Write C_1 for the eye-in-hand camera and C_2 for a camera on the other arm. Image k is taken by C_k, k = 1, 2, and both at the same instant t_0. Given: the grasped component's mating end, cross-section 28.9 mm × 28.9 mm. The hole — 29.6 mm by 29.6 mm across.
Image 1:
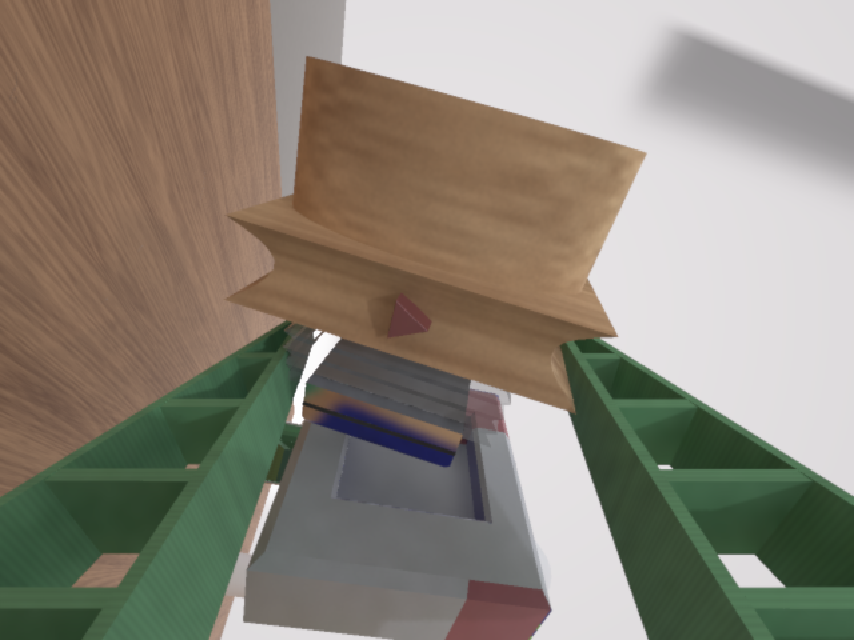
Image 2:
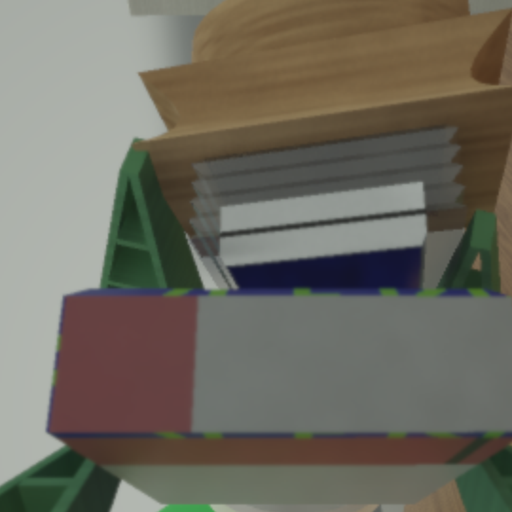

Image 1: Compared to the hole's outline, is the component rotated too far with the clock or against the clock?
with
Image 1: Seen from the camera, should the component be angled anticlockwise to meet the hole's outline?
Yes
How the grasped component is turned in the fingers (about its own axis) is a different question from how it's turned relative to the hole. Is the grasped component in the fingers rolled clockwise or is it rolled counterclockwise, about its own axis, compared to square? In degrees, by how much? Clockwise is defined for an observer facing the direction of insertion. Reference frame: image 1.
clockwise, 11 degrees
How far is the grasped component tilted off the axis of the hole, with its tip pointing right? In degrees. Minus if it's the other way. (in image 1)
0
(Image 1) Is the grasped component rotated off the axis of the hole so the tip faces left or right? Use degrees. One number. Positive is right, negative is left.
0
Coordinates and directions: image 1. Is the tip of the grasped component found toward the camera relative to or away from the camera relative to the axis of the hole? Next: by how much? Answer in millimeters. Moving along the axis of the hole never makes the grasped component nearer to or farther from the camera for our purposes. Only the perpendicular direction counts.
away, 1.3 mm
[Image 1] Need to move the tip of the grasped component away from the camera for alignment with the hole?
no
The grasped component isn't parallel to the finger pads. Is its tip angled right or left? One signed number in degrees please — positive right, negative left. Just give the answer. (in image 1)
-14
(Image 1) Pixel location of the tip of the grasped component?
(393, 398)
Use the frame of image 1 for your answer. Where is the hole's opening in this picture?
(415, 446)
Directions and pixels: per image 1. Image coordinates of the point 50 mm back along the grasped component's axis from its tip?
(457, 161)
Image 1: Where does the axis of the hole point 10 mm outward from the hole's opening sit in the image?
(426, 414)
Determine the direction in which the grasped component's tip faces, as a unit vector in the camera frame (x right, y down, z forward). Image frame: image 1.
[-0.25, 0.86, 0.45]
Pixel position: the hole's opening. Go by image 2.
(286, 367)
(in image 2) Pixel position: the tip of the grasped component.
(332, 302)
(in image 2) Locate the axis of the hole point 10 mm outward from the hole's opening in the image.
(286, 311)
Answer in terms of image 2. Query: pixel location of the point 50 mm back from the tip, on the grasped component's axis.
(326, 62)
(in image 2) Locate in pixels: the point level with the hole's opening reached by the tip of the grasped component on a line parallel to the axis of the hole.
(334, 361)
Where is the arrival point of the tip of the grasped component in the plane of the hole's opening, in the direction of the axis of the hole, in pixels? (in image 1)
(384, 432)
